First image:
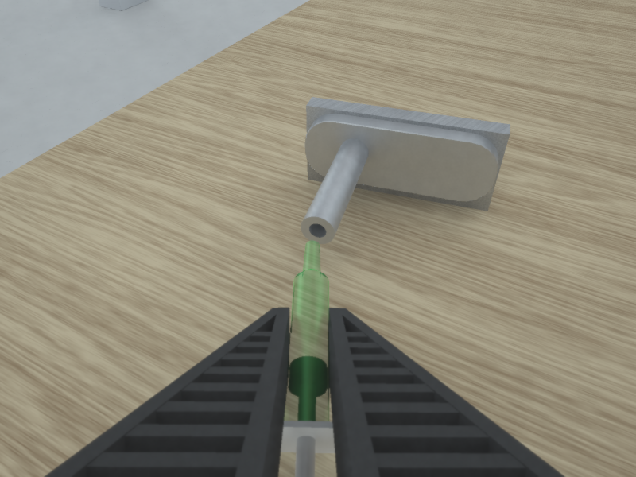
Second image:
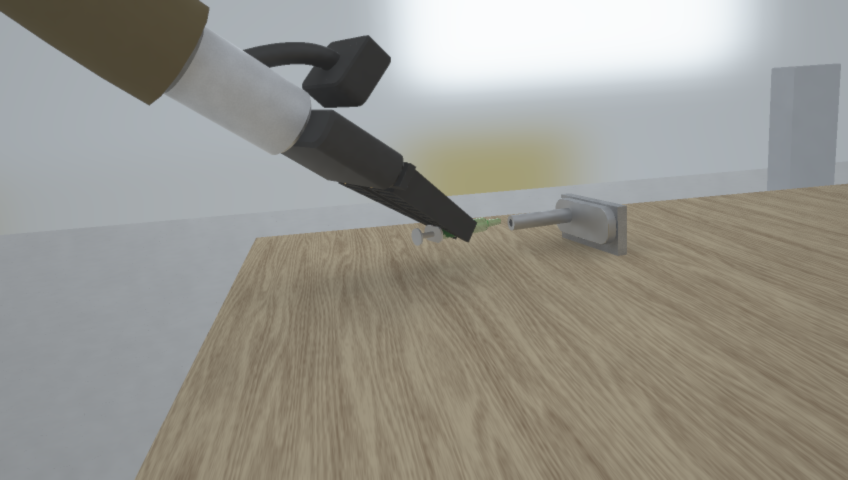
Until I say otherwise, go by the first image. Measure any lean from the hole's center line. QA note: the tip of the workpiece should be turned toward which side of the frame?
Right

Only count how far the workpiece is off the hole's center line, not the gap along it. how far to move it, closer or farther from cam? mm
farther, 3.4 mm

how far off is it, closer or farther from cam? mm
closer, 3.4 mm

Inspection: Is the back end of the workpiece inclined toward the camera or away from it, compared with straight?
The back end is inclined 6° toward the camera.

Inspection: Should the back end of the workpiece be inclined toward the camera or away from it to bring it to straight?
The back end should be inclined 6° away from the camera.
